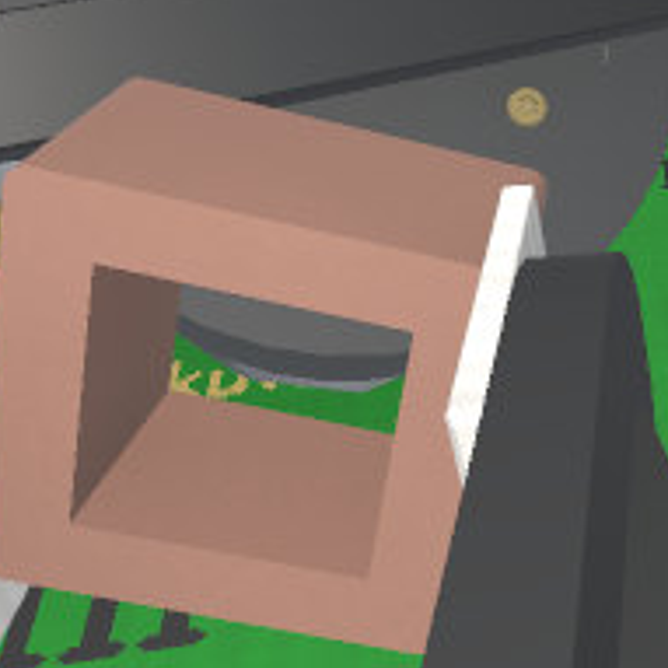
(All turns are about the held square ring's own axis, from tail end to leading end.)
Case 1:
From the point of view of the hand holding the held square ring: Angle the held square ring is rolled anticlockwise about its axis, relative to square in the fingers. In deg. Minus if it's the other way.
-19

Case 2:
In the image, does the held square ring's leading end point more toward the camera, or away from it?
away

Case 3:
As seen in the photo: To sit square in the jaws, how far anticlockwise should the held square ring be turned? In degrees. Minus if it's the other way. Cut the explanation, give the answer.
+19

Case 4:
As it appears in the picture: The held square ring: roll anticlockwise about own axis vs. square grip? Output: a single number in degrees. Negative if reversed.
-19

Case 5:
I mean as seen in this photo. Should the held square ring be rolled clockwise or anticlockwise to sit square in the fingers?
anticlockwise
